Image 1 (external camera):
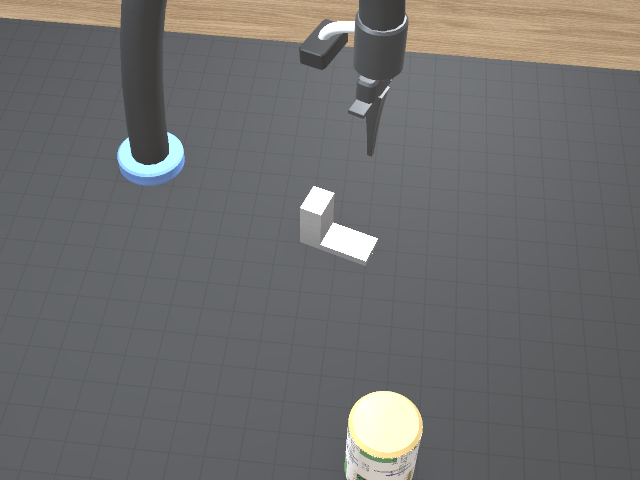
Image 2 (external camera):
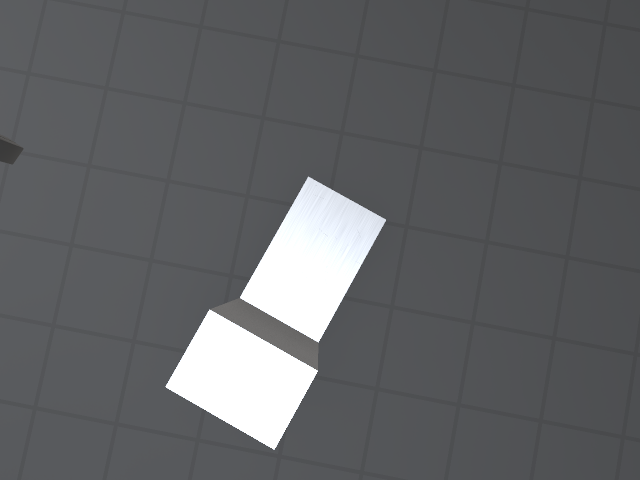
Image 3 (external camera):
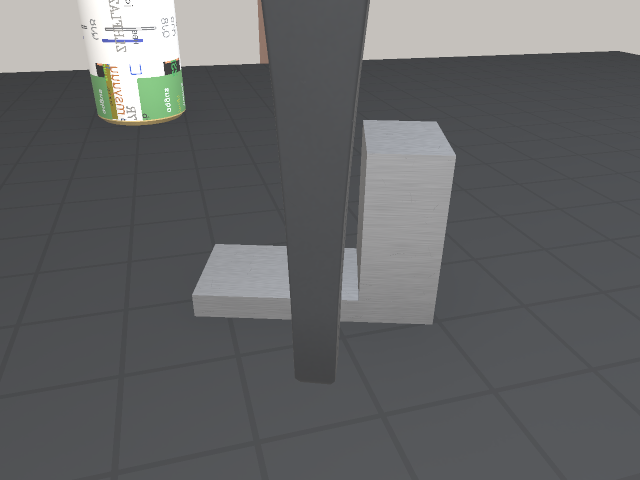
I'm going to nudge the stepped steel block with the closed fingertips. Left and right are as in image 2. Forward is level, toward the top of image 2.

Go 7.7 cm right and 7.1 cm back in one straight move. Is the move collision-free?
No.
